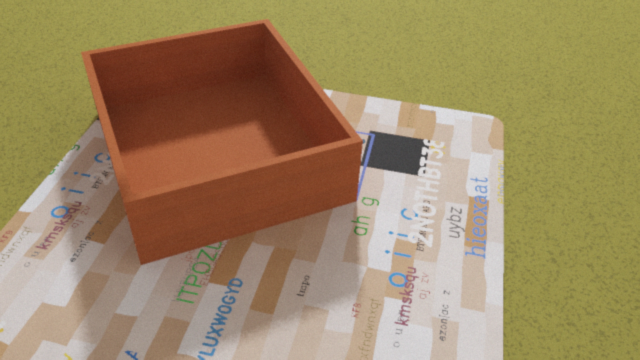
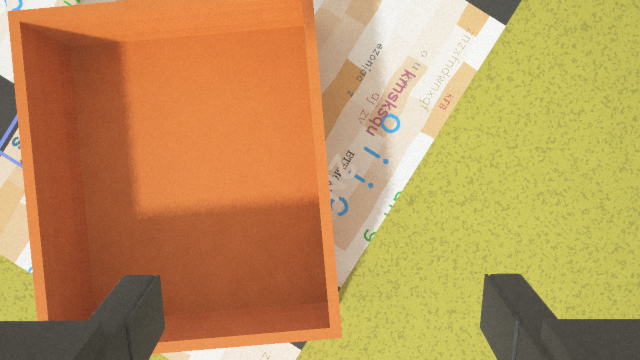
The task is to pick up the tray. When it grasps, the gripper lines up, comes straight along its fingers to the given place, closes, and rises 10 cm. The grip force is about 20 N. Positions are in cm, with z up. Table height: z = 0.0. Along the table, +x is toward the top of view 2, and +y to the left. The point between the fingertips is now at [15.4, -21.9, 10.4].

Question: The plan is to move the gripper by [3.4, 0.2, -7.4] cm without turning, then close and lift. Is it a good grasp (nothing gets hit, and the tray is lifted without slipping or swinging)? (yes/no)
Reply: yes
